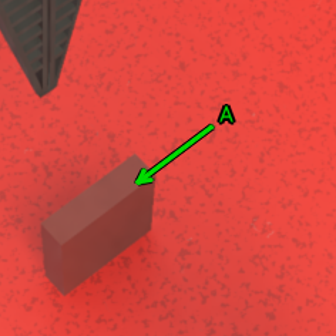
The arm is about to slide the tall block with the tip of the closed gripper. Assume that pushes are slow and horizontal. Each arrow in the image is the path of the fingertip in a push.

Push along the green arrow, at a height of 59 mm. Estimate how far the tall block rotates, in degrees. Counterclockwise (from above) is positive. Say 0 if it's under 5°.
0
